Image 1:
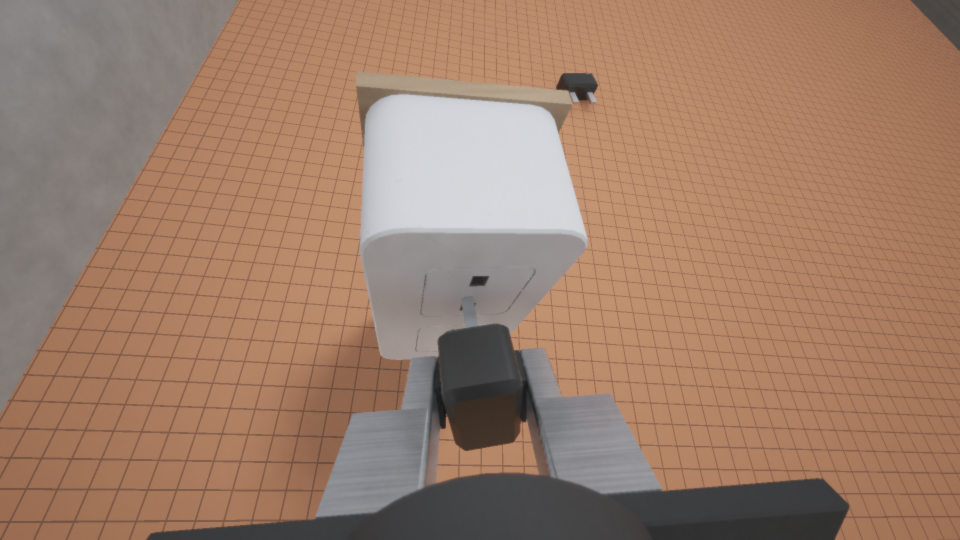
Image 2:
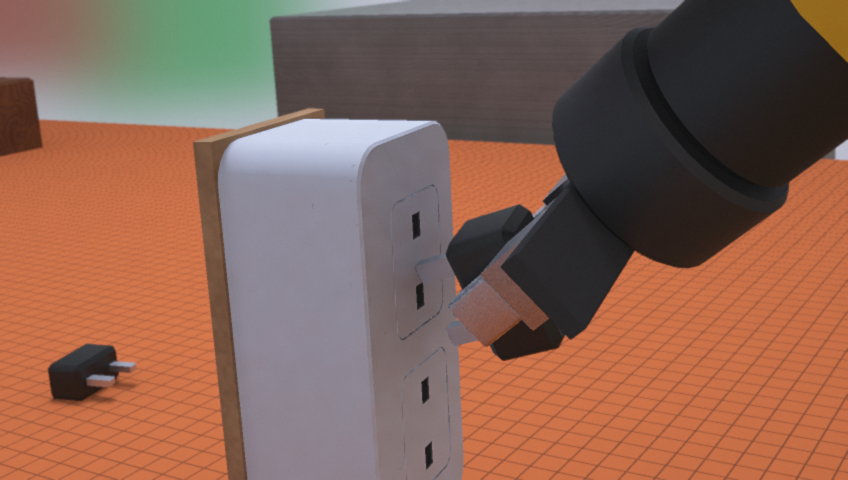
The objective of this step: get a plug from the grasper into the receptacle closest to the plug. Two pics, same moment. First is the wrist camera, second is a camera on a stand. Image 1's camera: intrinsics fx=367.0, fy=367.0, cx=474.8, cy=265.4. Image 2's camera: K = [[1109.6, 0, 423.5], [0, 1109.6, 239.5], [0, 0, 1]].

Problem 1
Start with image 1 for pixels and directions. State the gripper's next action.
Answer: Swing the plug's tail end 3° left and 19° farther from the camera, pivoting on its leading end. Turn it 12° clockwise, as seen from its tail end. Move the plug 0.2 cm right and 1.3 cm closer to the camera. Then push it straight in.
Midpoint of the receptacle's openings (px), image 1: (472, 295)
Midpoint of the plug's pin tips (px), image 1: (469, 321)
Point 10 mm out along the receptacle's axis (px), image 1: (475, 323)
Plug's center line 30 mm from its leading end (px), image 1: (482, 400)
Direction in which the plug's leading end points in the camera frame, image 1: [-0.14, -0.69, 0.71]
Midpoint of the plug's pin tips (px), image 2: (435, 304)
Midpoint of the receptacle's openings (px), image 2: (418, 260)
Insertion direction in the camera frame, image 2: [-0.91, -0.06, 0.42]
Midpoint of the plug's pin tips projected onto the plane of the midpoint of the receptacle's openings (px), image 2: (421, 302)
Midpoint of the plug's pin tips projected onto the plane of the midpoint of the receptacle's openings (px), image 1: (468, 309)
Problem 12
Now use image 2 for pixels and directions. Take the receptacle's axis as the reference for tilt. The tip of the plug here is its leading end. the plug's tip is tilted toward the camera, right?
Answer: no
